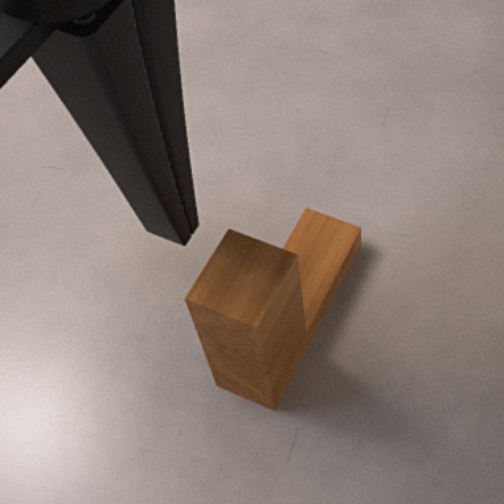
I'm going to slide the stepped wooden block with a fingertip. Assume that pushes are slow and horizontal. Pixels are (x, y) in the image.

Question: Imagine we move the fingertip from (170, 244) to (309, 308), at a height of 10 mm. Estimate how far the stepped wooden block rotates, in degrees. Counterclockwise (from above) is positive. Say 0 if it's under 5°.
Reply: -41
